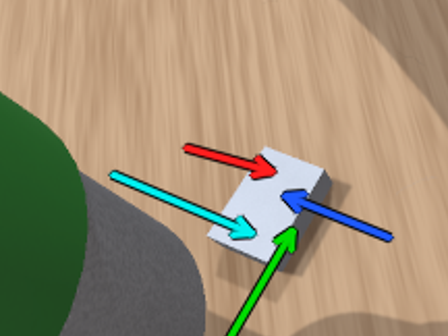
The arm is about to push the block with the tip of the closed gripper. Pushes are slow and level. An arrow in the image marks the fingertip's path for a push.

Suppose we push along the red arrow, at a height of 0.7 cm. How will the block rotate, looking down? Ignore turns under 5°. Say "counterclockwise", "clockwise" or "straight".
clockwise
